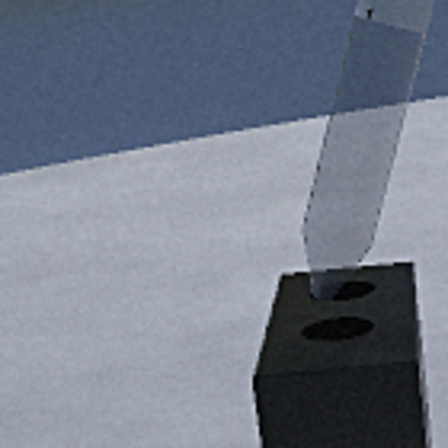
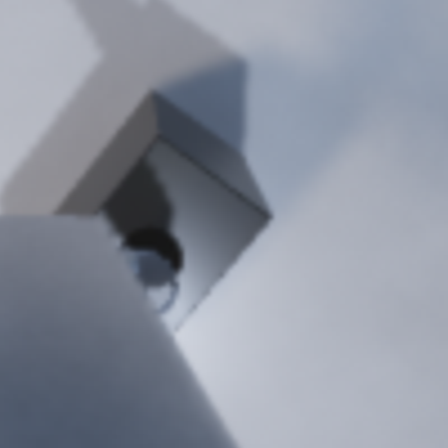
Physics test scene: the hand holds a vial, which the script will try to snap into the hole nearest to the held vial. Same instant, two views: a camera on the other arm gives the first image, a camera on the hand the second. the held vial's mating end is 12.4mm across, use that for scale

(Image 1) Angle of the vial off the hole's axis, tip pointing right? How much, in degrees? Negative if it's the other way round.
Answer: -20
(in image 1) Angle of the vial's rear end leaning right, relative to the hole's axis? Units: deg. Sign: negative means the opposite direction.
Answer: 20
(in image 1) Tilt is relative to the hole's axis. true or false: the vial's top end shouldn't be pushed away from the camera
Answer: true
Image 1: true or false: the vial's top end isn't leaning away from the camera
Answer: false
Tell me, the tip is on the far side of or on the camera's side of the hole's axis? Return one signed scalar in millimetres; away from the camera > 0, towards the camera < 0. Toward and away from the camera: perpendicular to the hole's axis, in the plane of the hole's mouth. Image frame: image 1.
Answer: -1
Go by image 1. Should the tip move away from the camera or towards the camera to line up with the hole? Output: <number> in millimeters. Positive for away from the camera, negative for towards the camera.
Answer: 1
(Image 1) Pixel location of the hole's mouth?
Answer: [337, 328]
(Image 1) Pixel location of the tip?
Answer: [321, 298]
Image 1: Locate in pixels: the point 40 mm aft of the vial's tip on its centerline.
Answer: [377, 74]
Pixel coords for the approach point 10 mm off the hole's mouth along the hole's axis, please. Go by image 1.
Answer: [331, 274]
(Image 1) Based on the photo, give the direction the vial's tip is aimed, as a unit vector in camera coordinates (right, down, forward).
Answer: [-0.24, 0.93, 0.28]
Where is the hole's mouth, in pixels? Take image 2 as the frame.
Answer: [150, 258]
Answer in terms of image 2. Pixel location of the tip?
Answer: [162, 272]
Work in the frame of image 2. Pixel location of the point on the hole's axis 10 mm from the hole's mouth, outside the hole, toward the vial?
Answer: [151, 276]
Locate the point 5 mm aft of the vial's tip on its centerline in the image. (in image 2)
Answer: [154, 277]
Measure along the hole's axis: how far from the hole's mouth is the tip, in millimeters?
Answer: 6 mm
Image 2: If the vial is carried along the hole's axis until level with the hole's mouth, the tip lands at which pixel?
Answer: [161, 261]
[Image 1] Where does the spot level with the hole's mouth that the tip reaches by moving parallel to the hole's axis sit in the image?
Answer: [325, 331]
